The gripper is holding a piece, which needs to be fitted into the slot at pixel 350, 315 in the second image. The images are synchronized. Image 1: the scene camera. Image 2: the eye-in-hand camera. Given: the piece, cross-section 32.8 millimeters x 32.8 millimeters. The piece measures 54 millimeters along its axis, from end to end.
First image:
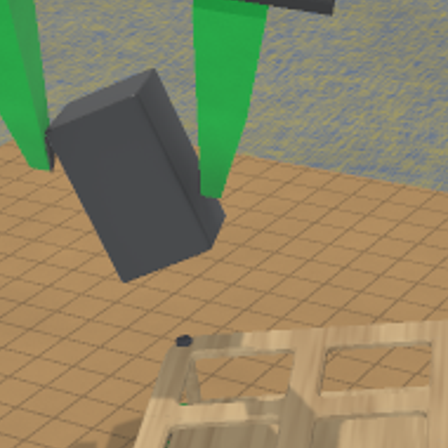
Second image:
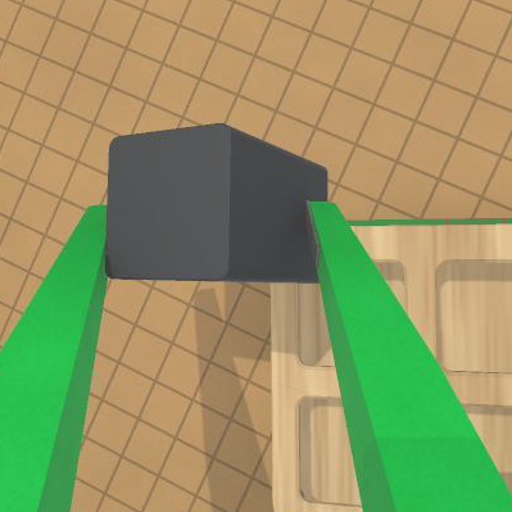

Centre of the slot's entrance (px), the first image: (236,374)
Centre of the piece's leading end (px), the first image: (175,249)
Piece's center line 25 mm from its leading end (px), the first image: (141,181)
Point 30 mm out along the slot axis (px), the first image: (223,290)
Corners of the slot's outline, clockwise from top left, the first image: (191,351), (294,345), (284,398), (175,404)
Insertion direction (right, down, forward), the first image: [0.10, 0.85, 0.52]
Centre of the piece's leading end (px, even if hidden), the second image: (274,225)
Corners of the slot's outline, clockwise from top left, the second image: (296,262), (403,262), (405,370), (297,366)
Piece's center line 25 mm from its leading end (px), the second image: (231,217)
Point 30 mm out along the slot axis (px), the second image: (345,327)
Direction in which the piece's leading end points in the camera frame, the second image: [0.52, 0.09, 0.85]
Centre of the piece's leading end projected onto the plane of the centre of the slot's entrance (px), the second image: (289,227)
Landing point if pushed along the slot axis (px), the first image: (190,335)
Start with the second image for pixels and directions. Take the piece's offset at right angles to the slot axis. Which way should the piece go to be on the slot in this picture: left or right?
right
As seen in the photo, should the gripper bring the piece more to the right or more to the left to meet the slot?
It should bring it more to the right.
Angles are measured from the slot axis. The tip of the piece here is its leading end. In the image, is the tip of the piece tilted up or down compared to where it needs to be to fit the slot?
down
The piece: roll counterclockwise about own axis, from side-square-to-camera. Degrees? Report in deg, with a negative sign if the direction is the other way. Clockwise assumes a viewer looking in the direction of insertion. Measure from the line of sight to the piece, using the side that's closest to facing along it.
12
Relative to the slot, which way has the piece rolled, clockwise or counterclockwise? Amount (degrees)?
0 deg
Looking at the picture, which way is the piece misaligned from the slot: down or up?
Up
